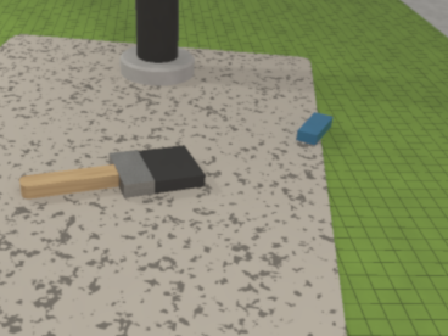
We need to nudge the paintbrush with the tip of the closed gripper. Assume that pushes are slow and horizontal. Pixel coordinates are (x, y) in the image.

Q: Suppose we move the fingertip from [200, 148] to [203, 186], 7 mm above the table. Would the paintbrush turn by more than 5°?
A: Yes.
